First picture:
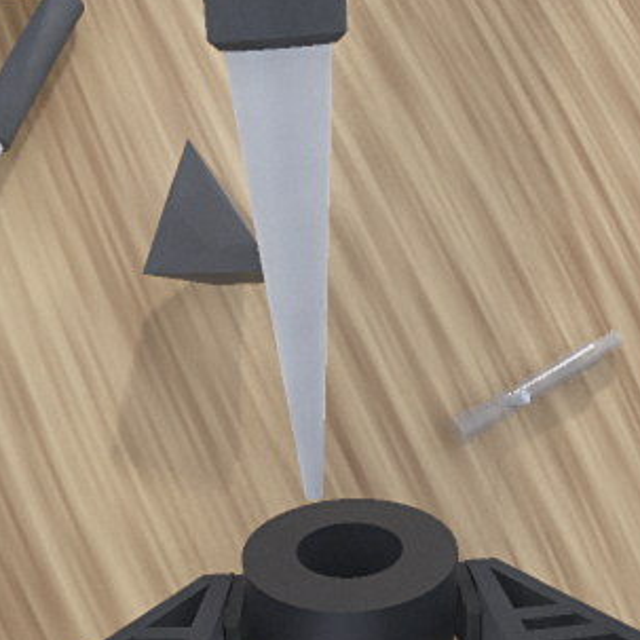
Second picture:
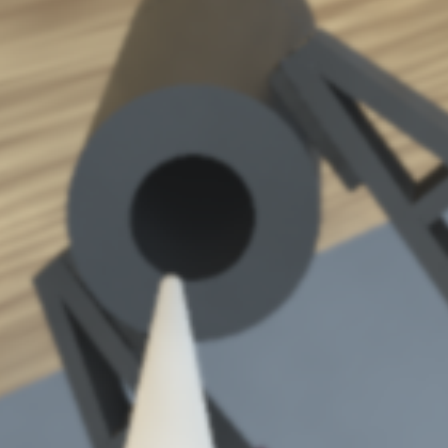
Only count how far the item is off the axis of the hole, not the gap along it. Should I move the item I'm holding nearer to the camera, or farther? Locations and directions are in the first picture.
I should move it farther.

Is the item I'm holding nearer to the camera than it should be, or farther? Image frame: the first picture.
It's nearer than it should be.

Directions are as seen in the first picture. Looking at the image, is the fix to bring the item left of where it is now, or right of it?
The fix is to bring it right.

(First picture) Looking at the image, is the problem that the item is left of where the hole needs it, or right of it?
It's left of it.

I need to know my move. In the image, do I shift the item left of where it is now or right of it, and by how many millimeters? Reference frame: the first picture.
Right of it, 3.7 mm

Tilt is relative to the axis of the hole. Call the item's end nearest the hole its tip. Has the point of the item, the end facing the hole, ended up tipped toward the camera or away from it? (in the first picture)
Away from it
